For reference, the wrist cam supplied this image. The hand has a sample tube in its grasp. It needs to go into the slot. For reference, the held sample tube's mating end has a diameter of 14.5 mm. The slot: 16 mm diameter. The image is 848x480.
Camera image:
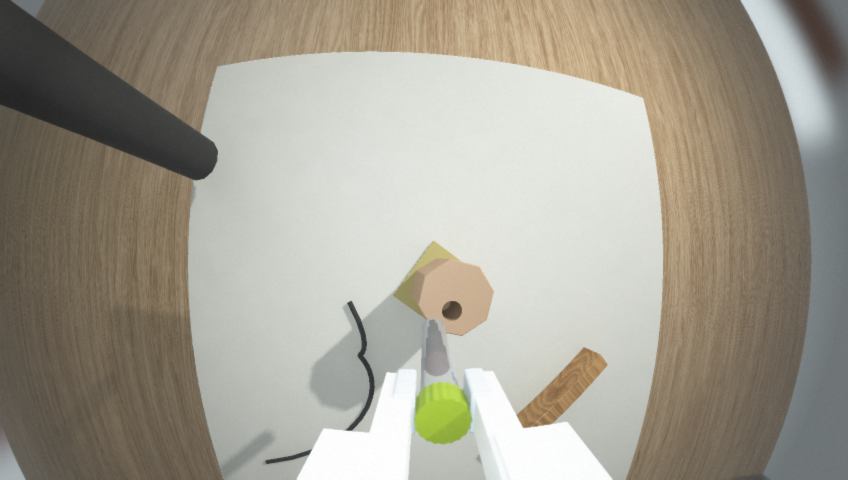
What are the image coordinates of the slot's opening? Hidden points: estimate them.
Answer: (452, 310)

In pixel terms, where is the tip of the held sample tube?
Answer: (433, 328)

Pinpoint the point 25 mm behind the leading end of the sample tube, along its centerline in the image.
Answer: (434, 340)

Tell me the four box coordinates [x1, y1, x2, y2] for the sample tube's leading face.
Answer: [423, 318, 443, 337]

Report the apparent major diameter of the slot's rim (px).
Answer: 21

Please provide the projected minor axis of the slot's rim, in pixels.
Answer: 20

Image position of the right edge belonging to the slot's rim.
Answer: (462, 310)

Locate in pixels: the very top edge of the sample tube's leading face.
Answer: (433, 318)

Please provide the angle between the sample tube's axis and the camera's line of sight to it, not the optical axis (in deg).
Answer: 16

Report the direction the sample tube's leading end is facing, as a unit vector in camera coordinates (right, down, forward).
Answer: [0.00, 0.00, 1.00]

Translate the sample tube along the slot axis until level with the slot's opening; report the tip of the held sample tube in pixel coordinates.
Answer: (426, 316)

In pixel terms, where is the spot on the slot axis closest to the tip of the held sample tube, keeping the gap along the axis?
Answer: (464, 321)

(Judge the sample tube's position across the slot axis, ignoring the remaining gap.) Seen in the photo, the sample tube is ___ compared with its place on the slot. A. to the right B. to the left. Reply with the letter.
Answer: B

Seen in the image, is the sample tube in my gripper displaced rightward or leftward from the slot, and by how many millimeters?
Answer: Leftward, 20 mm

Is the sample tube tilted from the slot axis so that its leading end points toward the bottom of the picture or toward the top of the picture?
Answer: up

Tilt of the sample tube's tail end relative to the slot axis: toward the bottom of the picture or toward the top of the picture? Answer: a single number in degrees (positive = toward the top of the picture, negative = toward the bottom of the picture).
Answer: -3

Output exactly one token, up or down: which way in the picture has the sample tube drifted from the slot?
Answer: down
